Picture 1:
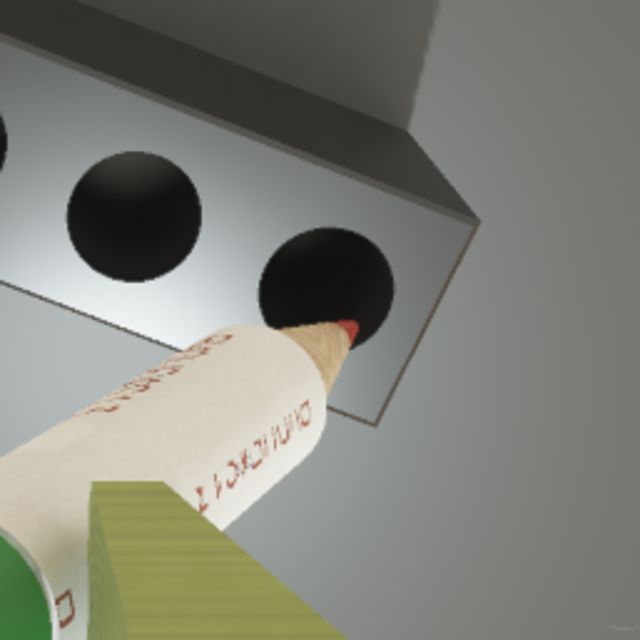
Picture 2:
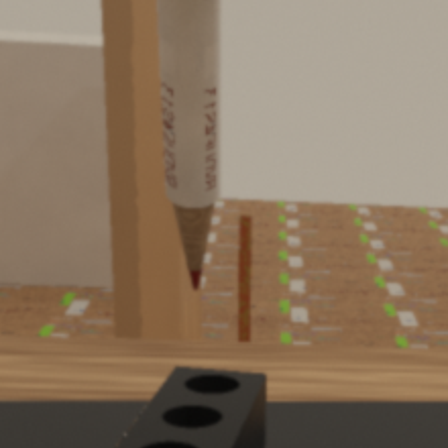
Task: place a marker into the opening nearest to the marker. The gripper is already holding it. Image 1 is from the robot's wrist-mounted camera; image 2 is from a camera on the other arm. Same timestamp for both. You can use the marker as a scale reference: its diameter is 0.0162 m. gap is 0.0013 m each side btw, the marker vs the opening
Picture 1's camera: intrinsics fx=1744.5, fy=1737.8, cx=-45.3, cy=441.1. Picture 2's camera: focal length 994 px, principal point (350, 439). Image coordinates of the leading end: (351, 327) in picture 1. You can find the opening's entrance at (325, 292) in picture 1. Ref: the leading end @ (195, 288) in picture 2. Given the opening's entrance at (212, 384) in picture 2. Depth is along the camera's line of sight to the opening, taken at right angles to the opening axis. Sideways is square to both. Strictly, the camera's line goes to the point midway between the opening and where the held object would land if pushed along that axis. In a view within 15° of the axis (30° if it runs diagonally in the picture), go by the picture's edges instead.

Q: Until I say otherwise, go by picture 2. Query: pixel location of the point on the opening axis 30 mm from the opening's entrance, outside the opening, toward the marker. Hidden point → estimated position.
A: (212, 298)

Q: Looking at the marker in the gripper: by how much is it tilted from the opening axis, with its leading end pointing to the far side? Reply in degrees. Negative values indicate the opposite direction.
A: 24

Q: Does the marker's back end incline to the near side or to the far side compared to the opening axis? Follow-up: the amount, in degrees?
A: Near side, 24 deg

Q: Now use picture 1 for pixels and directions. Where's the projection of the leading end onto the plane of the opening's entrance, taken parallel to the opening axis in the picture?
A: (319, 254)

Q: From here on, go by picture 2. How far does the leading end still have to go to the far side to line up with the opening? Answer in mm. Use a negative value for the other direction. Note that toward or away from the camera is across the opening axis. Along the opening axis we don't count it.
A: 2

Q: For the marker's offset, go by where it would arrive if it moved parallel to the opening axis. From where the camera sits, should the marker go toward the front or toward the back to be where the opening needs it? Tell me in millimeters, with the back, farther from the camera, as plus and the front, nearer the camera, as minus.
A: +2 mm

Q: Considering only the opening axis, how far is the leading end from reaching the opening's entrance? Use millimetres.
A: 34 mm

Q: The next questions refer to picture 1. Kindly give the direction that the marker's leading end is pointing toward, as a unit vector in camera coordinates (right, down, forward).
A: [0.47, -0.26, 0.84]

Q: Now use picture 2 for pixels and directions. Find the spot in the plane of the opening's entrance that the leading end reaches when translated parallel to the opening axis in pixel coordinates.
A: (196, 386)

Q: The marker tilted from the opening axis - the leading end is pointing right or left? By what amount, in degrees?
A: 0 deg

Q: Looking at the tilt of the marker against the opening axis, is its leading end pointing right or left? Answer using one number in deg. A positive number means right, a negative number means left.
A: 0

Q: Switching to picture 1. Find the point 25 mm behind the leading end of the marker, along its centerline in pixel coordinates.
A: (286, 374)

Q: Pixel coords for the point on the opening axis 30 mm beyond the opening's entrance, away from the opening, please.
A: (353, 360)

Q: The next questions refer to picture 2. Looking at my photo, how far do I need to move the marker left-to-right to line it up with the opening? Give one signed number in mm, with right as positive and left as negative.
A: +5 mm
